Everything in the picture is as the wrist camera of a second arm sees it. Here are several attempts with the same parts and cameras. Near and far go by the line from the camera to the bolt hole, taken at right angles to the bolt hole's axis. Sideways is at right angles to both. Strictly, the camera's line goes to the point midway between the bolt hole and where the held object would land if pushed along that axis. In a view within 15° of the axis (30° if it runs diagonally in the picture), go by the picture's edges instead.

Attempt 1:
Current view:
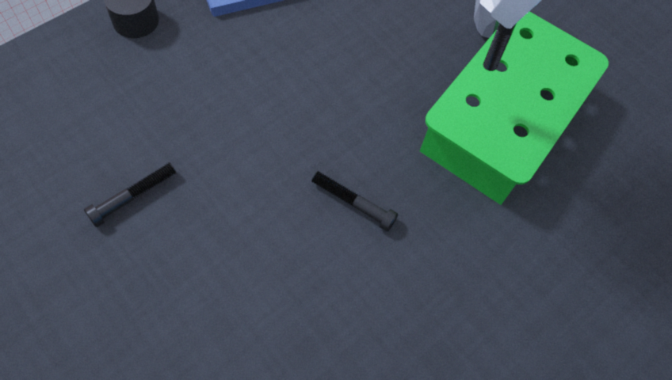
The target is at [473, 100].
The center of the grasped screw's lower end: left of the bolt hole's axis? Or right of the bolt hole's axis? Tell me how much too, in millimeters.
0 mm

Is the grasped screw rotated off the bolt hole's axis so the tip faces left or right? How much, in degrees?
right, 1°

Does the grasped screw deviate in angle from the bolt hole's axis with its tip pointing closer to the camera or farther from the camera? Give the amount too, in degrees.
closer, 1°

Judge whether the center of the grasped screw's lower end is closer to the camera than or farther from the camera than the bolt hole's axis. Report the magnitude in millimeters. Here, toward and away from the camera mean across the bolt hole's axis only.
0 mm

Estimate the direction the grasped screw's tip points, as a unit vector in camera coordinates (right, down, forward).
[-0.06, 0.47, 0.88]

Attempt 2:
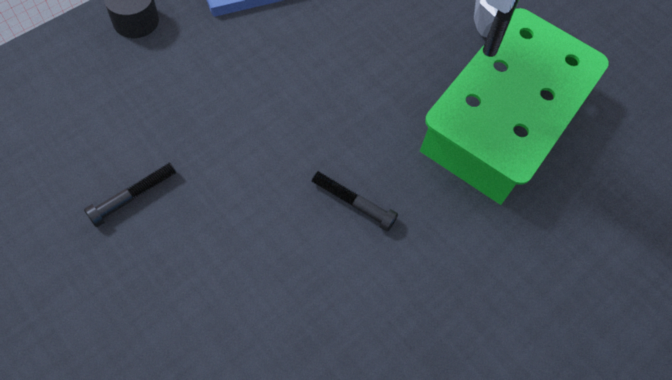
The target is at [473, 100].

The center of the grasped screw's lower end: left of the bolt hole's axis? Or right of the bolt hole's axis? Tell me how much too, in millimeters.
left, 2 mm

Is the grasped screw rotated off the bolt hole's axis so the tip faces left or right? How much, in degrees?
right, 2°

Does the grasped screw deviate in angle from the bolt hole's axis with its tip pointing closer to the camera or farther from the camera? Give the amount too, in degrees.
farther, 1°

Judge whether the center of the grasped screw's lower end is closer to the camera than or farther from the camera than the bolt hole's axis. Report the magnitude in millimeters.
farther, 2 mm

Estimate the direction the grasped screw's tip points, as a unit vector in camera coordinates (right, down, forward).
[-0.03, 0.43, 0.90]

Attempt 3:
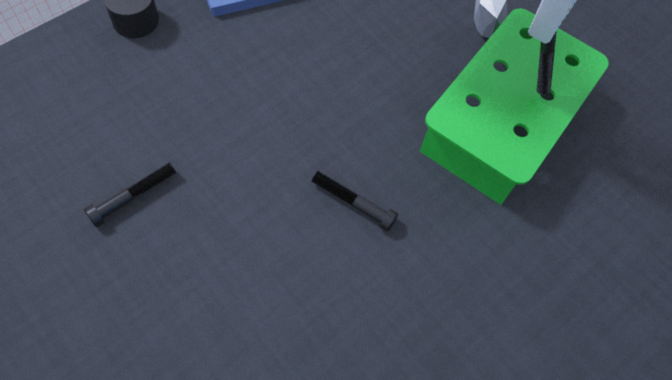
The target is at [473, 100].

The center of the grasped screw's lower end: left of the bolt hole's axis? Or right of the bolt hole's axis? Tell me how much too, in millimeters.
right, 25 mm

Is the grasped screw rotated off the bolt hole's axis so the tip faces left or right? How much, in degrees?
right, 20°

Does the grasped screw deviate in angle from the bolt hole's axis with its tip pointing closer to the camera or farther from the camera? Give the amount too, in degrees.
closer, 10°

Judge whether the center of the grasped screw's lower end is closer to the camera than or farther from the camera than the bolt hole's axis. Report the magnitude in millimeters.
farther, 18 mm

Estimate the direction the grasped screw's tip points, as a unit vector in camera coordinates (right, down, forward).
[0.16, 0.70, 0.70]

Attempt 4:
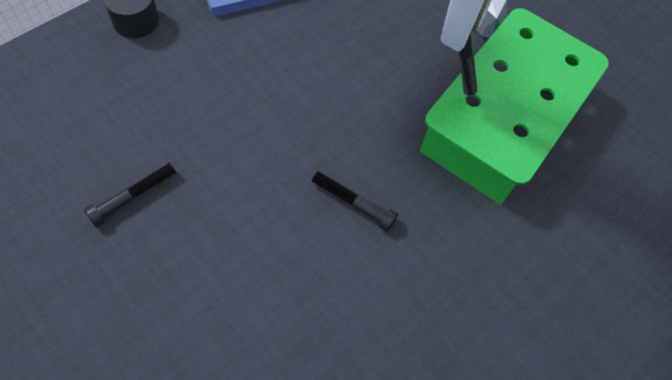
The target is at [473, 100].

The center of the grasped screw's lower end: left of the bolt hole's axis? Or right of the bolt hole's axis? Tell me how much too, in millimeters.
left, 3 mm

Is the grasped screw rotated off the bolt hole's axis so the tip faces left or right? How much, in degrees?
right, 21°

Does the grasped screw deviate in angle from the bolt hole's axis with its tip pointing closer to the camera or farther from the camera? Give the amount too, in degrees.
closer, 3°

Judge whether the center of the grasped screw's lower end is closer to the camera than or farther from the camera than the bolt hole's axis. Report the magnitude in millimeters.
0 mm

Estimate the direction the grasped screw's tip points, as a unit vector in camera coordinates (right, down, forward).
[0.24, 0.60, 0.76]

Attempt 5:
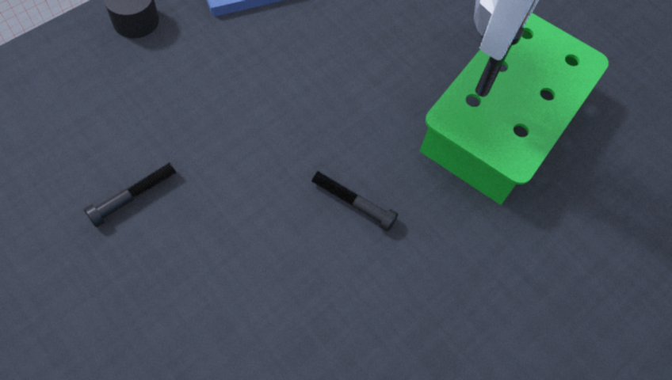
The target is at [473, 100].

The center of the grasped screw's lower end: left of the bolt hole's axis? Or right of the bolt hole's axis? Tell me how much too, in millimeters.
right, 2 mm

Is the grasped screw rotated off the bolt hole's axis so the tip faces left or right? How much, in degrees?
0°

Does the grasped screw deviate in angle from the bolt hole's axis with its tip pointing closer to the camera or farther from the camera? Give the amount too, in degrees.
0°

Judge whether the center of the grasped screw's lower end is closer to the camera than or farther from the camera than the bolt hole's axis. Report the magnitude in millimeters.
0 mm

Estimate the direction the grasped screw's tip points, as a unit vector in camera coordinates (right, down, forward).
[-0.07, 0.44, 0.90]
